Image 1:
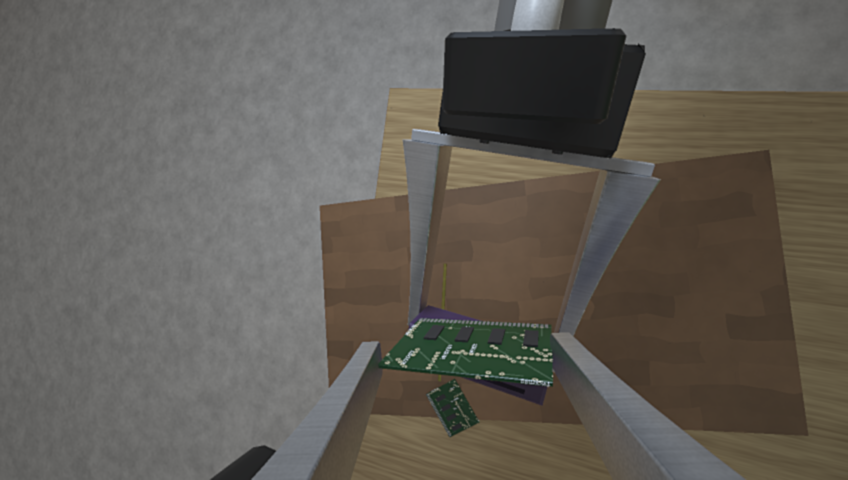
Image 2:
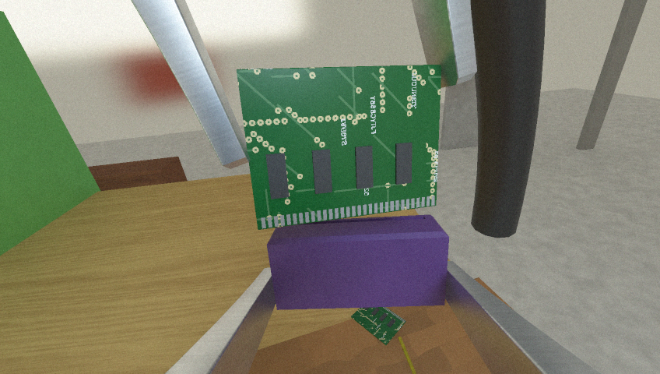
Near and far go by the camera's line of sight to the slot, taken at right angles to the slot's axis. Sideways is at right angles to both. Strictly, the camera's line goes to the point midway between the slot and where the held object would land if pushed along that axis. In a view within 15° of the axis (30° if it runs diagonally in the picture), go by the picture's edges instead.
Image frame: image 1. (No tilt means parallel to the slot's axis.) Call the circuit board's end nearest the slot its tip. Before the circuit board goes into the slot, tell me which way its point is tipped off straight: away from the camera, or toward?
Toward

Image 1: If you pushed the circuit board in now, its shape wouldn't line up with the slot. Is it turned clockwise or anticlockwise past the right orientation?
It's turned anticlockwise past it.

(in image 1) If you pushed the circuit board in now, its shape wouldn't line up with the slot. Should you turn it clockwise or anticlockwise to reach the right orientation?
Turn it clockwise.

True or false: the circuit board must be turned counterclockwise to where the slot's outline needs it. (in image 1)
False

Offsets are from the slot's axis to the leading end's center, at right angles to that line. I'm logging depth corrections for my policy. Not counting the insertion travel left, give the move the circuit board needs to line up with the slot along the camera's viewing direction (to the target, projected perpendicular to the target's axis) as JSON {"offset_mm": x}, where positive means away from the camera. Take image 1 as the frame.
{"offset_mm": 38}

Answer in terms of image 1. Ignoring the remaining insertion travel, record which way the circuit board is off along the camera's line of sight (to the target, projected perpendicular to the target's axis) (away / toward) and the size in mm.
Toward, 38 mm
